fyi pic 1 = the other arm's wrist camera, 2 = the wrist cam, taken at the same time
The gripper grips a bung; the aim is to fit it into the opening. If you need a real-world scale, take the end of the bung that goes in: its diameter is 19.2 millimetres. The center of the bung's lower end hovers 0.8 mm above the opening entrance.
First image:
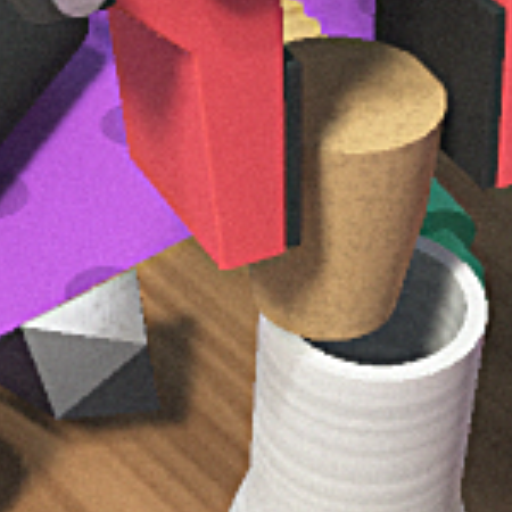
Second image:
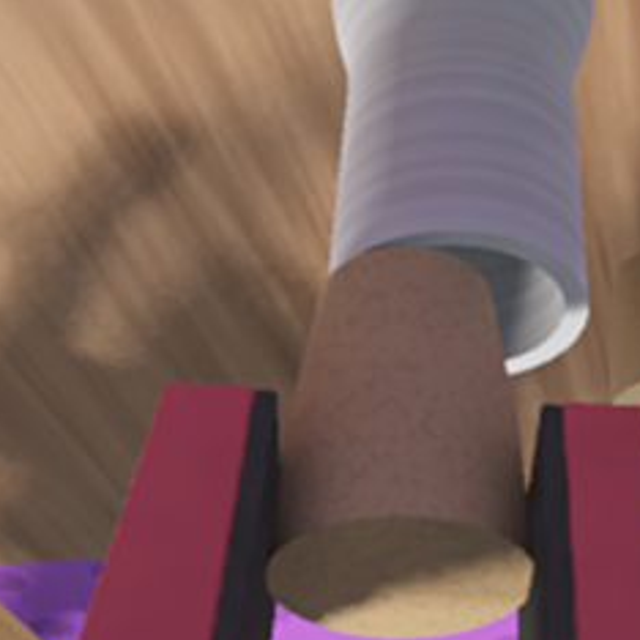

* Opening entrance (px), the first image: (373, 300)
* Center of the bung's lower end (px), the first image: (324, 292)
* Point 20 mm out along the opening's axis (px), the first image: (389, 152)
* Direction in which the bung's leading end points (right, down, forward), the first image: [-0.06, 0.80, 0.59]
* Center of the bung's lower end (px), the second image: (405, 300)
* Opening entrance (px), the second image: (456, 309)
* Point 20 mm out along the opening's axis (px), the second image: (452, 521)
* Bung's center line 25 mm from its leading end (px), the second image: (400, 573)
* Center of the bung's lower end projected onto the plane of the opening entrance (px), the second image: (406, 292)
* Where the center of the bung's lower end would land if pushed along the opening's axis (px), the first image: (323, 297)
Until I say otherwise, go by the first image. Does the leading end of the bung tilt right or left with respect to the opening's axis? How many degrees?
0°
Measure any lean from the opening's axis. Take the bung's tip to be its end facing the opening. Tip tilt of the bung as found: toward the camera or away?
As found, the tip is tilted 3° toward the camera.
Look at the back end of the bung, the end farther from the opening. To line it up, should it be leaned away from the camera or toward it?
Toward it
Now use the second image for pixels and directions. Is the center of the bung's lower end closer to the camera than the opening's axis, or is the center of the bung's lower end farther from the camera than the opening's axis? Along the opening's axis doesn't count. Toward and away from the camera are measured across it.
Closer
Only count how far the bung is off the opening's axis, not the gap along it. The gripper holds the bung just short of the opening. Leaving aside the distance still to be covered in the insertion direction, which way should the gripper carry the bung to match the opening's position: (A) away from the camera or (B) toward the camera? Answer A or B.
A
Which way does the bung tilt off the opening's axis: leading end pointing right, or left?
Left
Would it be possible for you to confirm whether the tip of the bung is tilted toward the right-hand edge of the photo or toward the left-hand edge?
It is tilted toward the left-hand edge.
